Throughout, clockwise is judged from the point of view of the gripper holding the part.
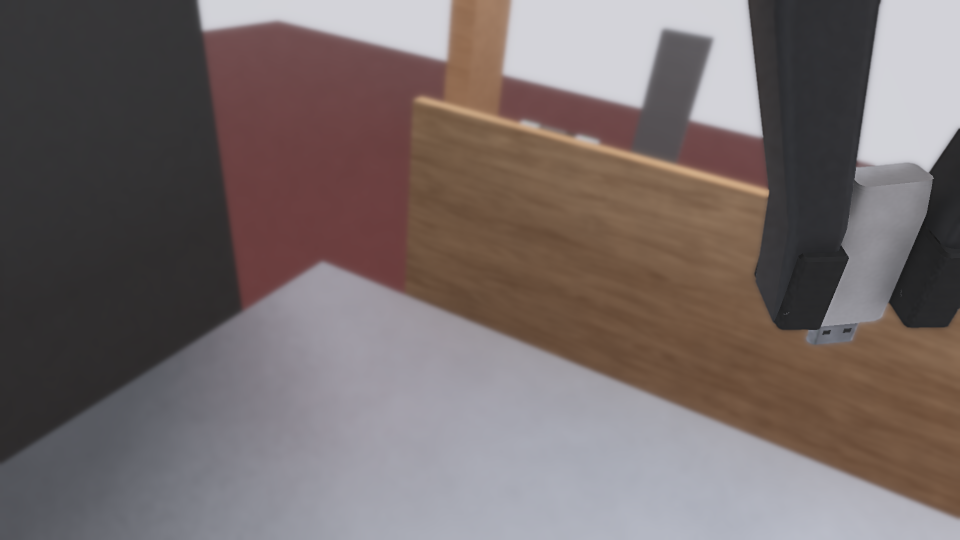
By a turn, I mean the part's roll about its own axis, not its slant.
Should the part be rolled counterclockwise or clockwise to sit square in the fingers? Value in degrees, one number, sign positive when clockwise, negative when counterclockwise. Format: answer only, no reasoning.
5

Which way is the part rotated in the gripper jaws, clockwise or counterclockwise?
counterclockwise
